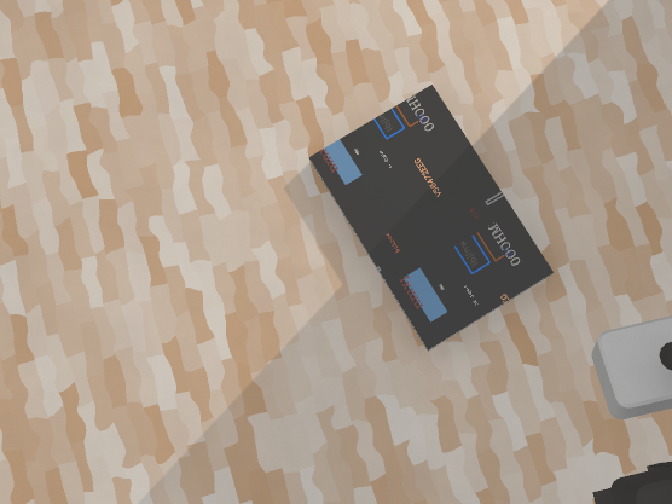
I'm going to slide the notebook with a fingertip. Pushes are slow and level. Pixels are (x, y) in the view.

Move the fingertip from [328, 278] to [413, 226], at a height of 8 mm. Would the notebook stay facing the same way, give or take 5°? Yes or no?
Yes
